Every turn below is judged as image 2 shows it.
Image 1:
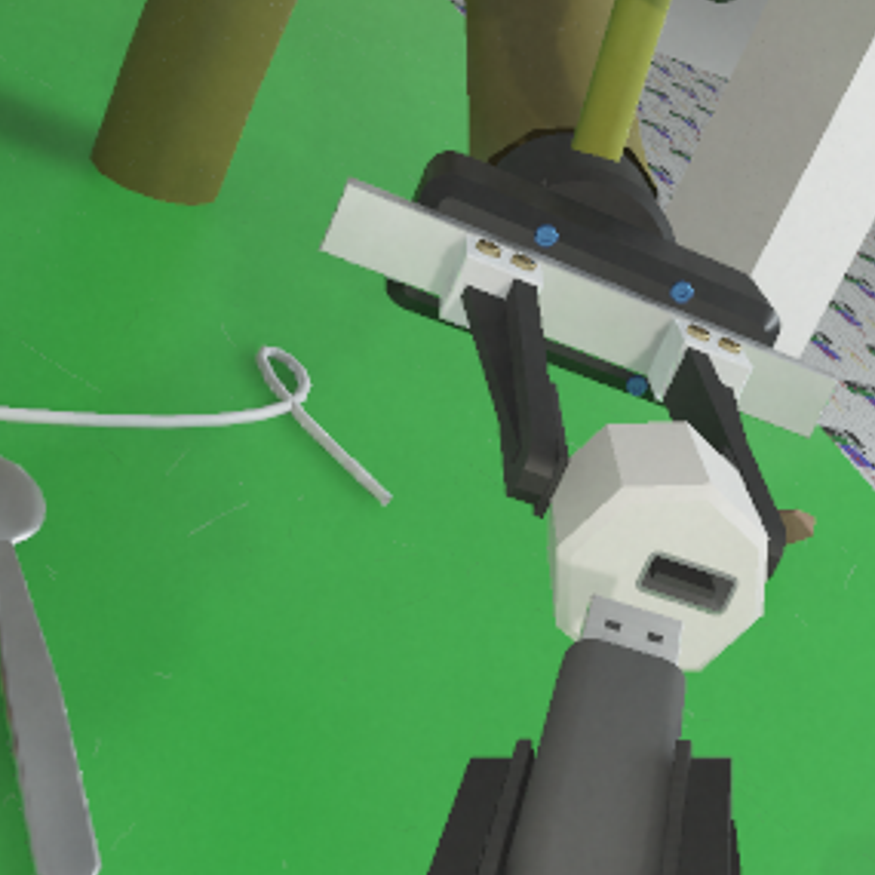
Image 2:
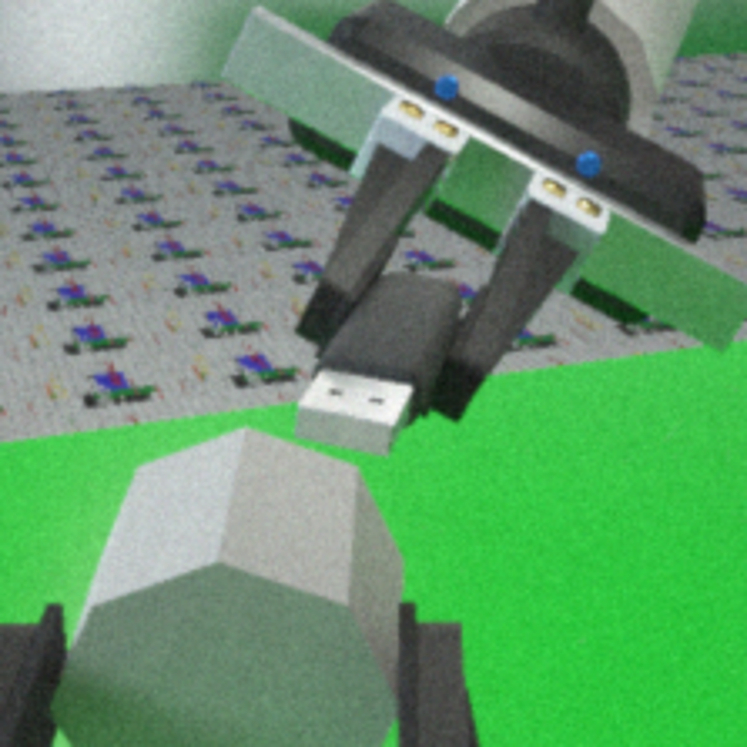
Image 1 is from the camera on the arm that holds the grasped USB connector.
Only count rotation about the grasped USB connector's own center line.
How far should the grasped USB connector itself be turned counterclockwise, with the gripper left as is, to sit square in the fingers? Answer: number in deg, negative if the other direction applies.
-19
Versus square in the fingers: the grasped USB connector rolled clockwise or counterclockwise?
Counterclockwise
